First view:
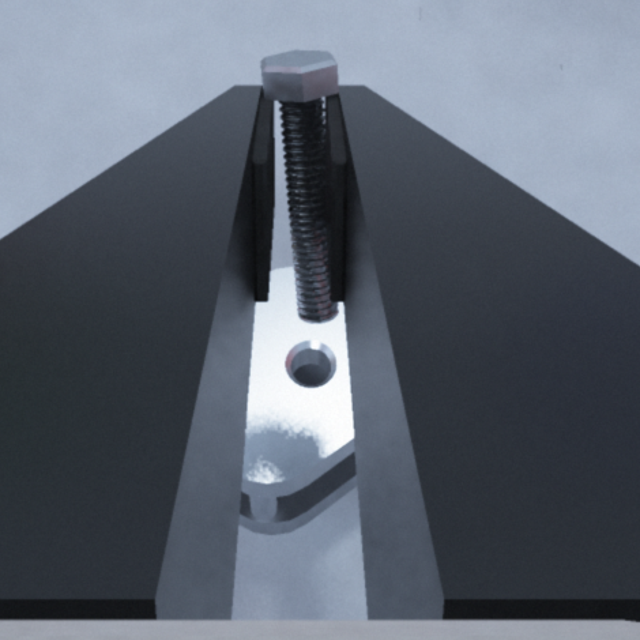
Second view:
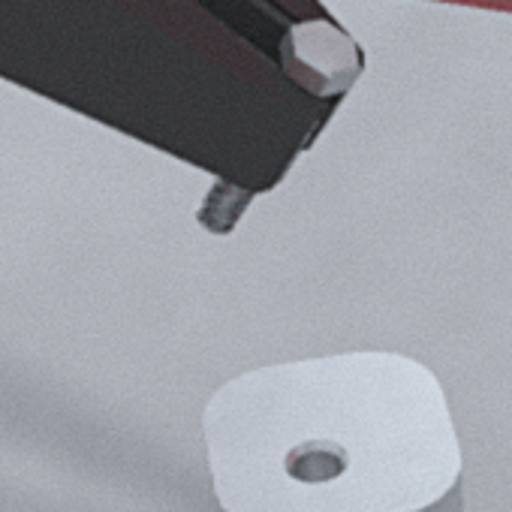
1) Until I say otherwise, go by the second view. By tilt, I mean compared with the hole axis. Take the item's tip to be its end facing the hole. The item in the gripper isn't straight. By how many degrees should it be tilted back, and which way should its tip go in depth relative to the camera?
14°, tip toward the camera
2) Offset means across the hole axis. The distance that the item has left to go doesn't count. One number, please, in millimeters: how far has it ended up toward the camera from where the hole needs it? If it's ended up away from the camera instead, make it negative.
-6.1 mm
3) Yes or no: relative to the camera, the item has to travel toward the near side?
Yes
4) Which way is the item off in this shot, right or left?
It's off to the left.
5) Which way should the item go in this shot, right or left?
It should go right.
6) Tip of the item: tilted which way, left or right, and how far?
29° to the left
